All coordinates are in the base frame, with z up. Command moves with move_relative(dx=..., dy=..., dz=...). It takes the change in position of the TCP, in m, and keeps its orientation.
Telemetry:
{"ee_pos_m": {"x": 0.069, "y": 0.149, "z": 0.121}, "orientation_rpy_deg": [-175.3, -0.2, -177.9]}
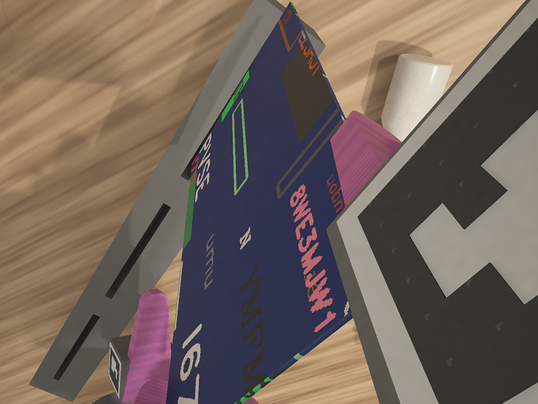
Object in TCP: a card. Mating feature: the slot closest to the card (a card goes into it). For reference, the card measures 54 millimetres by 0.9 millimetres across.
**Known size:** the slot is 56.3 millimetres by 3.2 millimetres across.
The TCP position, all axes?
{"x": 0.069, "y": 0.149, "z": 0.121}
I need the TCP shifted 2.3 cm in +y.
move_relative(dx=0.000, dy=0.023, dz=0.000)
